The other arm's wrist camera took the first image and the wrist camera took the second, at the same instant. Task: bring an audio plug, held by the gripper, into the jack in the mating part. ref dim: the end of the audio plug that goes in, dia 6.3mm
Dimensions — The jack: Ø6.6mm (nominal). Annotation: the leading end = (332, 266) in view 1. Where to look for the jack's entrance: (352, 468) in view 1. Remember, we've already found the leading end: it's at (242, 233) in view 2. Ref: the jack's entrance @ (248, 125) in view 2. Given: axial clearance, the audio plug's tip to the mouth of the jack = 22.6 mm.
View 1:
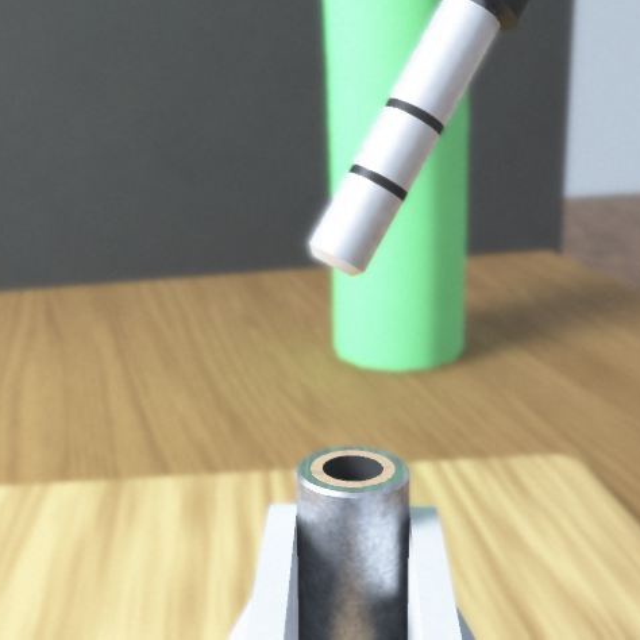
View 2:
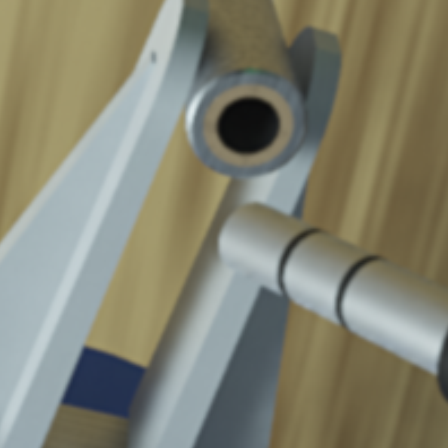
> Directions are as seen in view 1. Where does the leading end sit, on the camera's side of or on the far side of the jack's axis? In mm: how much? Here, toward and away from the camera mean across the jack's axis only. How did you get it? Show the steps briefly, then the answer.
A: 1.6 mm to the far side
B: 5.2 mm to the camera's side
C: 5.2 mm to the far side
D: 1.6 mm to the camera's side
View 1: leading end at (332, 266), jack at (352, 468)
View 2: leading end at (242, 233), jack at (248, 125)
Let g be the gap along the axis, d the offset away from view 1's camera, and s the offset to the right in view 1
s ≈ -2.1 mm
In view 1 it looks 19.8 mm out along the axis: 0.91 g + 0.42 d = 19.8
In view 2 it looks 9.2 mm out along the axis: 0.4 g - 0.78 d + 0.48 s = 9.2
Solving: g = 22.5 mm, d = -1.6 mm
=> D
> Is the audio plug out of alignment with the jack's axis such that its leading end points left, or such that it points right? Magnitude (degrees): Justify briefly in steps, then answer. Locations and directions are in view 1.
Leading end at (332, 266)
20 mm back along its center line: (428, 92)
If it were straight, that would be at (331, 62)
The difference has a component of 99.1 px right
At about 10.25 px/mm, that's 99.1 / 10.25 = 9.7 mm
Its back end leans asin(9.7 / 20) = 29° that way, so its leading end points left
=> 29° left
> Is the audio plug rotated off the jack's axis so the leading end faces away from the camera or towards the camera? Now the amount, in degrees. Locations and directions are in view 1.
15° towards
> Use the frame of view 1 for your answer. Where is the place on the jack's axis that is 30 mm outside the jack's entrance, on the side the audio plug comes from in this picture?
(352, 191)
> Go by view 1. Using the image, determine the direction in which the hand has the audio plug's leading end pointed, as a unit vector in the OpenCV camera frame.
[-0.48, 0.88, 0.00]
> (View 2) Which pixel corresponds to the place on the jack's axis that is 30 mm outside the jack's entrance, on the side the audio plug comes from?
(278, 263)
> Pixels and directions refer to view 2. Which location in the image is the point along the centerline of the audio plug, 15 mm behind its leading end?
(352, 287)
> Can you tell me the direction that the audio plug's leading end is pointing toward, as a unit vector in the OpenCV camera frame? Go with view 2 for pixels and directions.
[-0.74, -0.20, 0.65]
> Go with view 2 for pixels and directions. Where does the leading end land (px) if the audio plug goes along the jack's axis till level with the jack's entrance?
(224, 133)
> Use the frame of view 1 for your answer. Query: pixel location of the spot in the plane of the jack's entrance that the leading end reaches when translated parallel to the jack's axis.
(333, 474)
